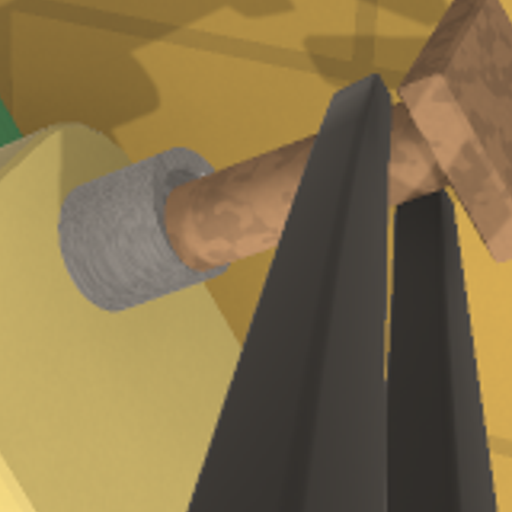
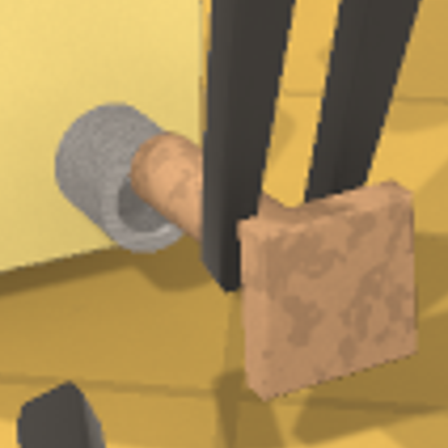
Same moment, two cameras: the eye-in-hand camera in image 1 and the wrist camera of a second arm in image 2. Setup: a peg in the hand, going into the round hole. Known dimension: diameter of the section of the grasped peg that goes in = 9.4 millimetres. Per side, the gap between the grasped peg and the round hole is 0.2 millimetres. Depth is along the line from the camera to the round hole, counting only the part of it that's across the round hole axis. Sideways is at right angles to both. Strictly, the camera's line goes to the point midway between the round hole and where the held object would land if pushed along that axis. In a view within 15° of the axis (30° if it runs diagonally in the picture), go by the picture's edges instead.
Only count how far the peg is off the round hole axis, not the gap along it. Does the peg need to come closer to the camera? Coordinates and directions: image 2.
No.
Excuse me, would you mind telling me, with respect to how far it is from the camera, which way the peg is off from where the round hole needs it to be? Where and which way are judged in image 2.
Too near the camera
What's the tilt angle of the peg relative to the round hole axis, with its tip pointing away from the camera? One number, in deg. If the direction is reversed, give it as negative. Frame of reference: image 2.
1
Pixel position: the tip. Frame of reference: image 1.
(193, 227)
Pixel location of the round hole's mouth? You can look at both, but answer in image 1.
(195, 211)
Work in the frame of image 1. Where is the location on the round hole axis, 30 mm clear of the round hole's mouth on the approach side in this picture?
(428, 122)
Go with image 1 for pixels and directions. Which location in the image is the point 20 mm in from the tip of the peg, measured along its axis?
(347, 171)
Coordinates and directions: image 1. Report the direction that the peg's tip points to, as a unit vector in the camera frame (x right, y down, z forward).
[-0.83, 0.36, 0.43]
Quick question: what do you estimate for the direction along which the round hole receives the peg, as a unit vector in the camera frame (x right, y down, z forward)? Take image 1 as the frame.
[-0.84, 0.37, 0.39]
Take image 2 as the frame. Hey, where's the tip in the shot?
(163, 168)
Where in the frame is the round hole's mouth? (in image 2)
(154, 197)
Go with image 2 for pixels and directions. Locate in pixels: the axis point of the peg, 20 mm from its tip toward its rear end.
(248, 229)
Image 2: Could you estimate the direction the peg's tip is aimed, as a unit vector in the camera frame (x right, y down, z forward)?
[-0.40, -0.21, 0.89]
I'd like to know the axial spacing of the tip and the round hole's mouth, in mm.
2
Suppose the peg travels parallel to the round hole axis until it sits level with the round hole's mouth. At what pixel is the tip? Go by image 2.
(154, 161)
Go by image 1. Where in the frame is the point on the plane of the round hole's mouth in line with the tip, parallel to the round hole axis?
(177, 233)
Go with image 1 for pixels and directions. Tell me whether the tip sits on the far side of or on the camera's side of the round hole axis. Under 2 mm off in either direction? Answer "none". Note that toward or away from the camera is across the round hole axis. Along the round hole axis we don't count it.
camera's side
